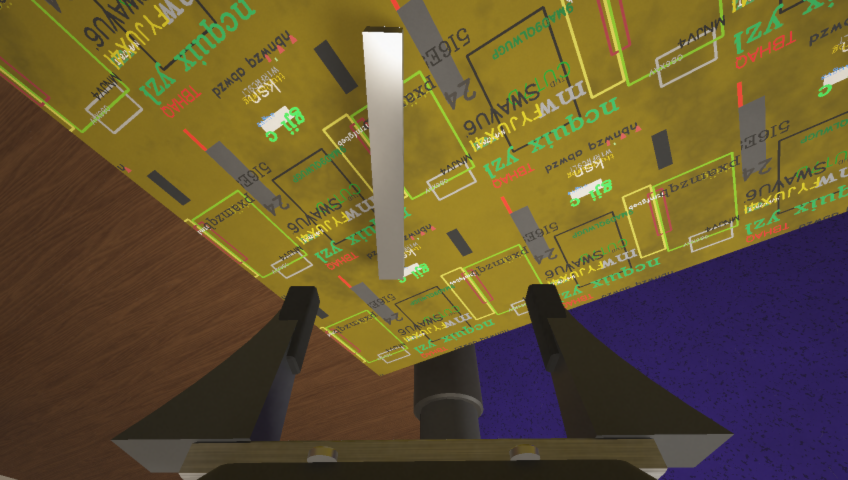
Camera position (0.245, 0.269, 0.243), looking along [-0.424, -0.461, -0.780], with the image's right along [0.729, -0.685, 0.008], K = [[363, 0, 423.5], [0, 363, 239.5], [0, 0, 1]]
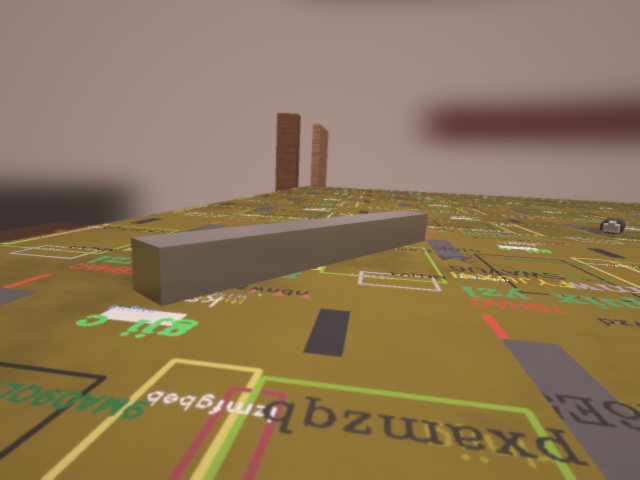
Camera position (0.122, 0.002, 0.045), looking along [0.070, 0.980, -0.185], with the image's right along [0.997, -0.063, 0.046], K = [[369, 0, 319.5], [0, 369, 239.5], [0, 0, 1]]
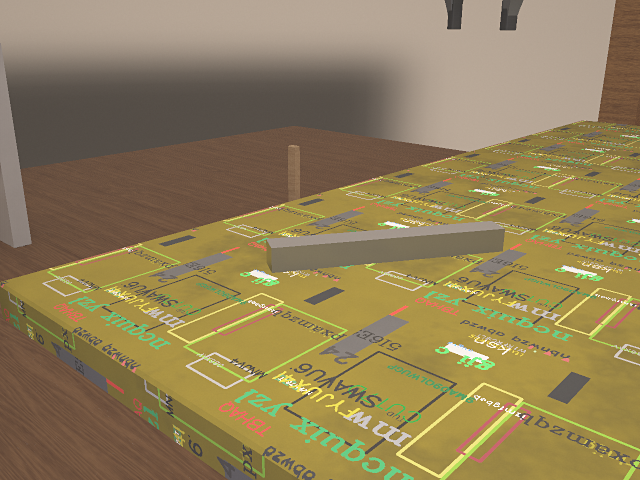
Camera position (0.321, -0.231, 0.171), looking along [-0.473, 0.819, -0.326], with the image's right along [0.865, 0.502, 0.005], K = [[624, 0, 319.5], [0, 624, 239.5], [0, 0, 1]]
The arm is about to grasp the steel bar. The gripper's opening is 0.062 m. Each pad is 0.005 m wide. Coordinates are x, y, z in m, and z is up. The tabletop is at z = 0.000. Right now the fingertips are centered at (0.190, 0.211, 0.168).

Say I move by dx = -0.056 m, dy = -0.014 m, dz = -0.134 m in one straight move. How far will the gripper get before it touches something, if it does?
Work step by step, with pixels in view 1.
Path of the gripper's tip: (422, 293) to (374, 195)
Height above the table: 0.168 m to 0.035 m
Nothing is in the way.
Answer: All the way

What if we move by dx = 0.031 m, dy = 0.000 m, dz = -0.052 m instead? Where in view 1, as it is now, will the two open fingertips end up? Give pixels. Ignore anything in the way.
(399, 151) and (564, 150)
